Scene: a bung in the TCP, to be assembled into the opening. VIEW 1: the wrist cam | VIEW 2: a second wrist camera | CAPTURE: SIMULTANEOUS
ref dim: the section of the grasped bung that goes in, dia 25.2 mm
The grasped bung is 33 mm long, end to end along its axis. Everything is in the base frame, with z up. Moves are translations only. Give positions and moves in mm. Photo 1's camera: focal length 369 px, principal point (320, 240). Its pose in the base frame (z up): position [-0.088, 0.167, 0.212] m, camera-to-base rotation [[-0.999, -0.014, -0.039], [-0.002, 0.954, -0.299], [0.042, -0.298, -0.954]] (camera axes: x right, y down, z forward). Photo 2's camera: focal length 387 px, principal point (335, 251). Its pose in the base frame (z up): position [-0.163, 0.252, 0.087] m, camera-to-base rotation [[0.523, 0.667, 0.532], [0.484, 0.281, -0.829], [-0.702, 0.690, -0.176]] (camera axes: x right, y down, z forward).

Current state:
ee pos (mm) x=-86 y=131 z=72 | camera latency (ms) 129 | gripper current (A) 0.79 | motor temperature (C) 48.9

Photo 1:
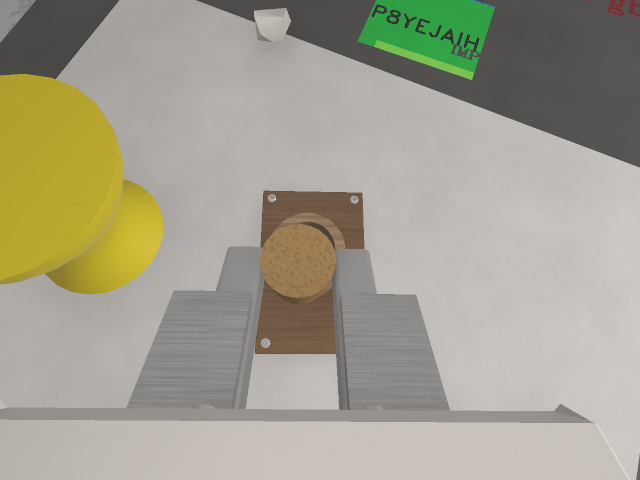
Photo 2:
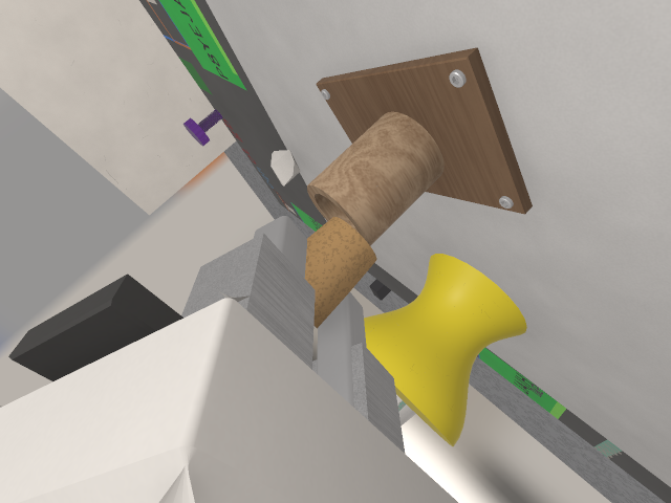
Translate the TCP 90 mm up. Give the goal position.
x=-86 y=131 z=162

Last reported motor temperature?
48.9 C
